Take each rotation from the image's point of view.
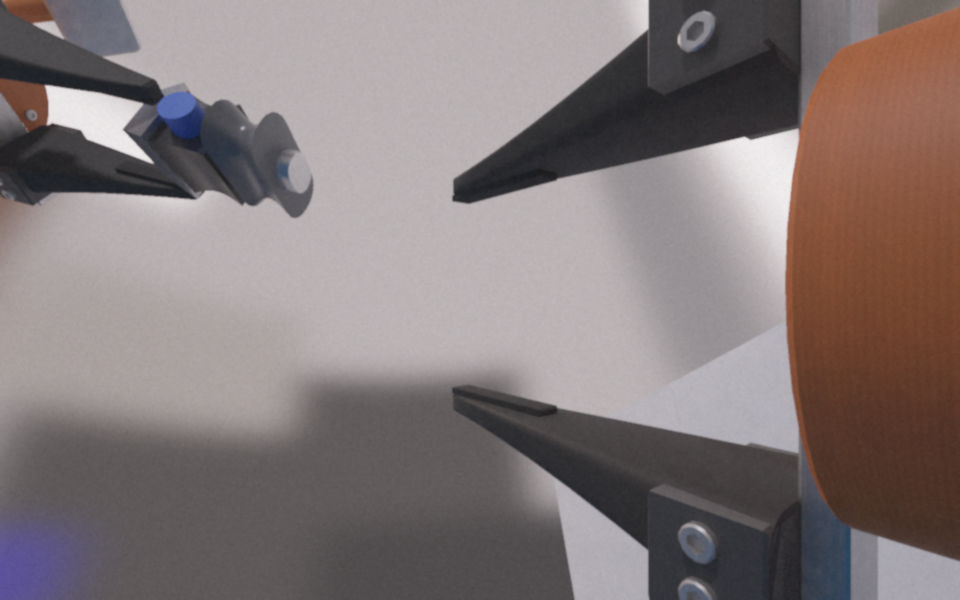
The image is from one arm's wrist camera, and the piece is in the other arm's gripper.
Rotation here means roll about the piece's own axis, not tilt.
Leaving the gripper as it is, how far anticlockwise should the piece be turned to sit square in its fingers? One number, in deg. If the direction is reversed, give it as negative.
-17
